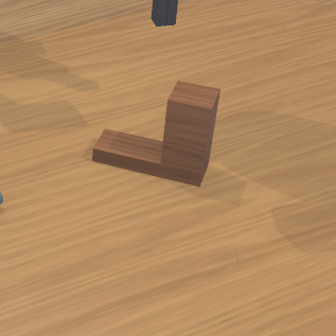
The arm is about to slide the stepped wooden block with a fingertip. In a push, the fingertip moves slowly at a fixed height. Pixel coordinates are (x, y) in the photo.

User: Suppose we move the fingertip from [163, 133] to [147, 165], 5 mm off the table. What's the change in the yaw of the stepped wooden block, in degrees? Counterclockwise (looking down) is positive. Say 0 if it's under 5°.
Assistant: 33
